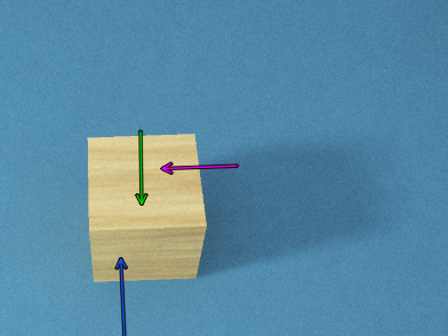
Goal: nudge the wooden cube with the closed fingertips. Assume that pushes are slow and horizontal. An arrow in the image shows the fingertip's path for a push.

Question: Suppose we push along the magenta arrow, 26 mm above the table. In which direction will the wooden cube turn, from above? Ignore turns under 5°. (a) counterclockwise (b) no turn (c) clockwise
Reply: a
